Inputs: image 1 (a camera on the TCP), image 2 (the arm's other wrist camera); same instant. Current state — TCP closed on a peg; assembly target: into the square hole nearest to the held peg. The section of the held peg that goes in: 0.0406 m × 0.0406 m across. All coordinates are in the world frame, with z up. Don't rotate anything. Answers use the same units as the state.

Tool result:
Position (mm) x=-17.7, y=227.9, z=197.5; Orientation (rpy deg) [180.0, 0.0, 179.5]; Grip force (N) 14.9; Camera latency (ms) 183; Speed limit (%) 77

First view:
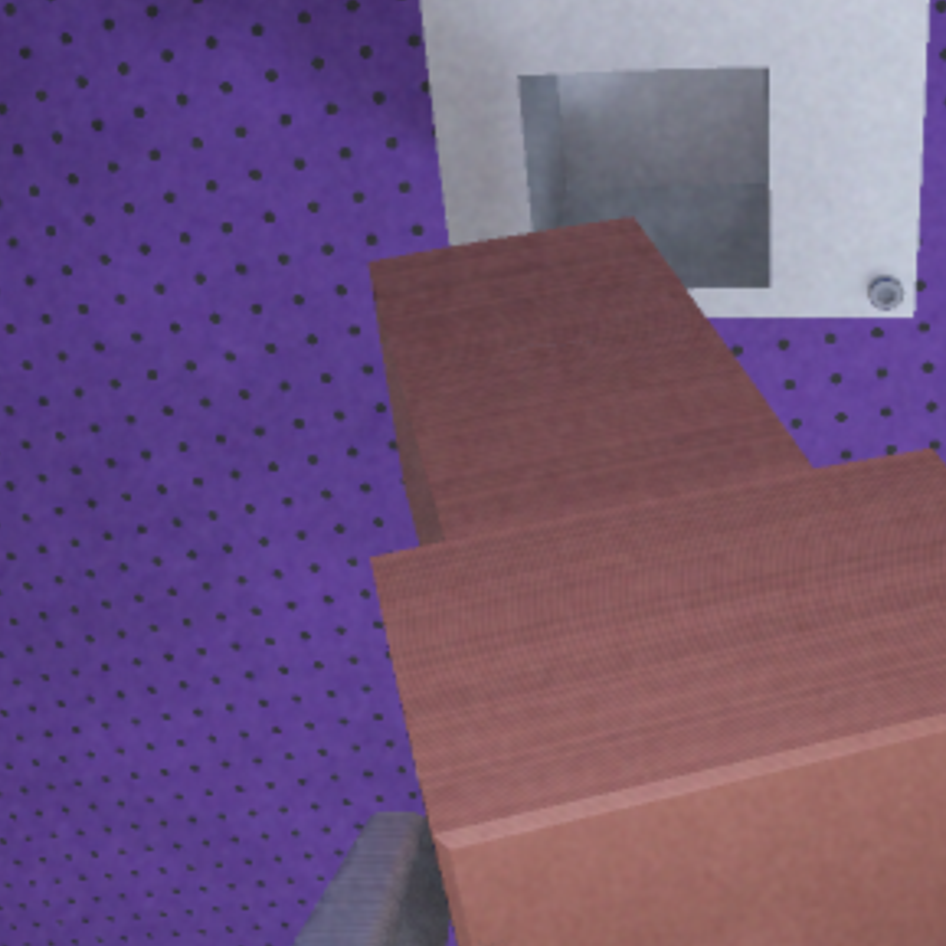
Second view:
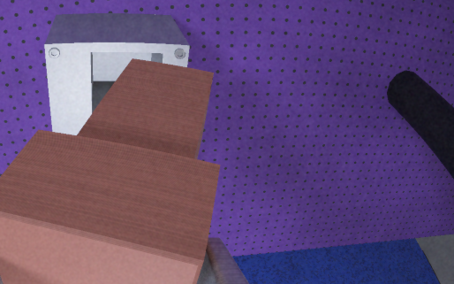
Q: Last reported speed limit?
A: 77%
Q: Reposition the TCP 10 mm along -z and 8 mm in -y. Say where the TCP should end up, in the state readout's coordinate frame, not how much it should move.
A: x=-17.7, y=219.9, z=187.5
